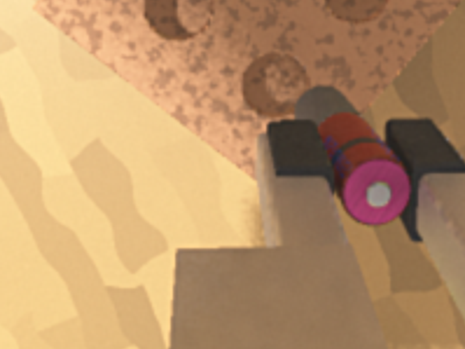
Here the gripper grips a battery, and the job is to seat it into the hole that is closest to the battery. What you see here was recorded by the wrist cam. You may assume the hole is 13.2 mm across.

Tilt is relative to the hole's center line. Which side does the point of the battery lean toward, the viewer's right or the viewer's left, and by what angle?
The viewer's left, 4°

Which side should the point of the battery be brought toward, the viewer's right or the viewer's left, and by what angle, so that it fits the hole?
The viewer's right, 4°

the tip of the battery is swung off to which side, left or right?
left

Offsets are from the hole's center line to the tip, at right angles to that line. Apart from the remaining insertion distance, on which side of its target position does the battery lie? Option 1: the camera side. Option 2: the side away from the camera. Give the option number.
2

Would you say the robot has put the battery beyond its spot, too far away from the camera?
Yes

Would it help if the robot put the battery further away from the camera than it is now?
No

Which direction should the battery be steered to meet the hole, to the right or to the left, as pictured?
It should be steered to the left.

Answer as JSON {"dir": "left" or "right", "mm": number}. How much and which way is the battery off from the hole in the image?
{"dir": "right", "mm": 6.7}

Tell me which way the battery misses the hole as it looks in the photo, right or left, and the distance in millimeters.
Right, 6.7 millimeters
